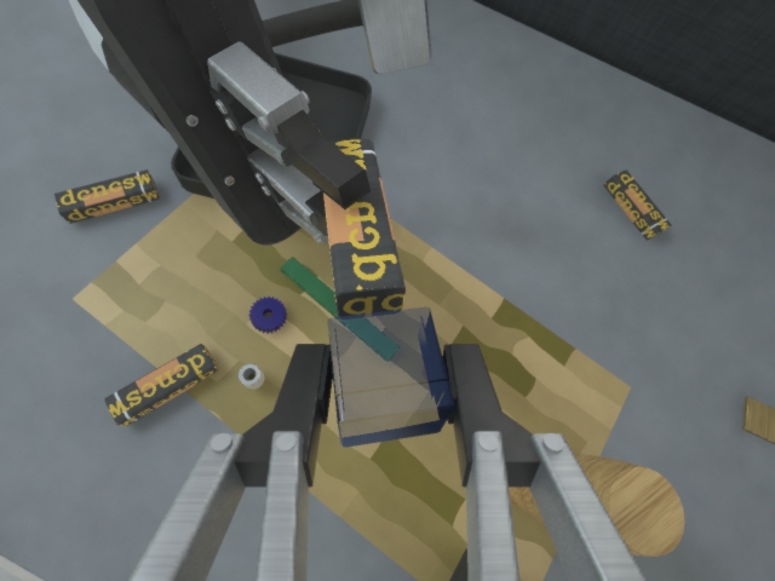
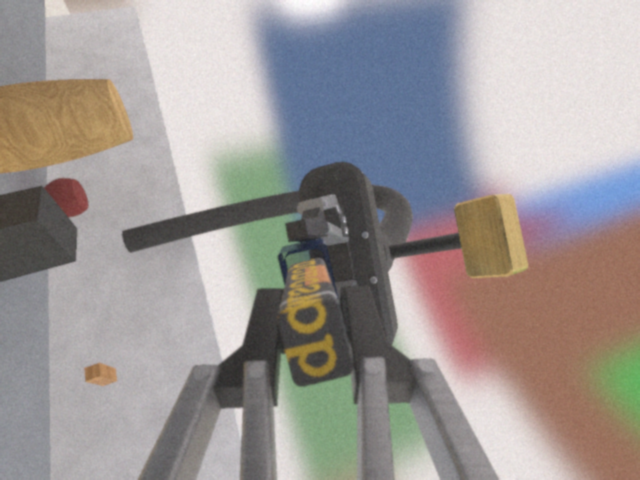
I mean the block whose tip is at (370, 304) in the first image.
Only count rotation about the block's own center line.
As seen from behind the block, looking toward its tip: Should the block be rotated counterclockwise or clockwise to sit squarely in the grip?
Clockwise

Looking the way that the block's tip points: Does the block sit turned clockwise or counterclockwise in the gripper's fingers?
Counterclockwise

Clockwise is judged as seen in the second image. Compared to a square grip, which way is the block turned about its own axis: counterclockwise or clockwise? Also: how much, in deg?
Counterclockwise, 11.9°
